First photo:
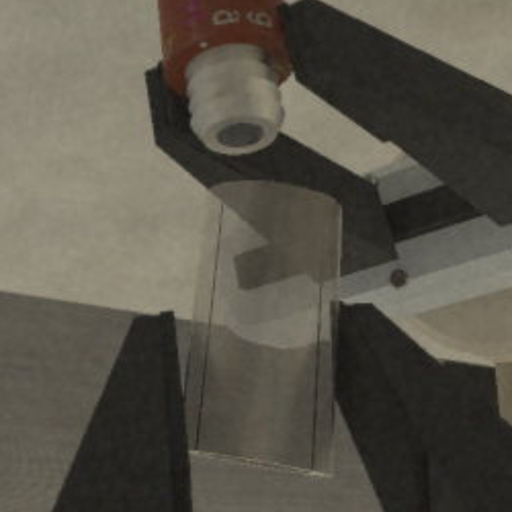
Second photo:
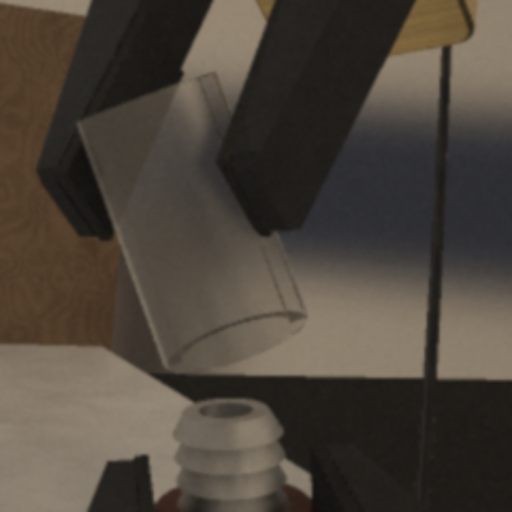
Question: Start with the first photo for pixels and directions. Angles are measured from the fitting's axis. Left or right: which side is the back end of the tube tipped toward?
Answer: Left

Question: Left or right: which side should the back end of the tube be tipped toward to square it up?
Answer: Right

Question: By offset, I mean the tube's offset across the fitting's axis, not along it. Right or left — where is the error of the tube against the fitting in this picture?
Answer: Right

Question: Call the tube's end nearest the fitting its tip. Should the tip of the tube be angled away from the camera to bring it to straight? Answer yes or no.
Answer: yes

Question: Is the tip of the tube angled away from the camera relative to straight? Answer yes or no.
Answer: no

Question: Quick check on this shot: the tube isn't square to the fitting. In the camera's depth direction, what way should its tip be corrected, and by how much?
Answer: Away from the camera, 9°

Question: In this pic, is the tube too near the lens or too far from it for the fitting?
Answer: Too far

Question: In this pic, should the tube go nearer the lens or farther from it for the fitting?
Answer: Nearer

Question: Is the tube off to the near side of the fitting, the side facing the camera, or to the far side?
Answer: far
